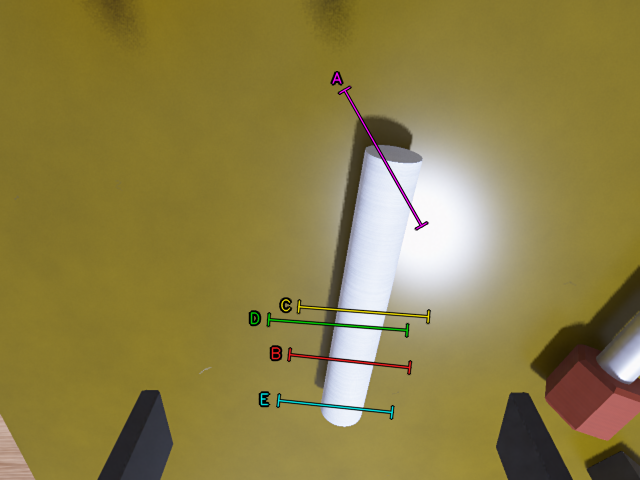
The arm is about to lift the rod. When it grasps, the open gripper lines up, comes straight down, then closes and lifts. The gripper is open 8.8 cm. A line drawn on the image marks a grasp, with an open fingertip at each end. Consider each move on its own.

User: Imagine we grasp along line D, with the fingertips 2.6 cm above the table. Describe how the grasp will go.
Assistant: It slips out as the fingers close.

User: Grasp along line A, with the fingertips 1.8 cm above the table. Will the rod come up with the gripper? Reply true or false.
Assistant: false

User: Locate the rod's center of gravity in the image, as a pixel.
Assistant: [363, 302]
